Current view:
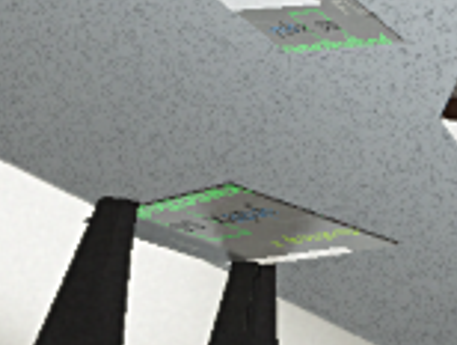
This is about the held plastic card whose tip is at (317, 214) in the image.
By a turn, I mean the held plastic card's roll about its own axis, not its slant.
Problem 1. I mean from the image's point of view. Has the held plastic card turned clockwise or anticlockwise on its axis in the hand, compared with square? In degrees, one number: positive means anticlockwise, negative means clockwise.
-6
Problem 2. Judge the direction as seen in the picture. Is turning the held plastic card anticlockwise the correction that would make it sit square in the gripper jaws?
yes
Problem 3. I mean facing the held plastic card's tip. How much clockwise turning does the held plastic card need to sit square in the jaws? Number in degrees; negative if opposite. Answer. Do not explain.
-6
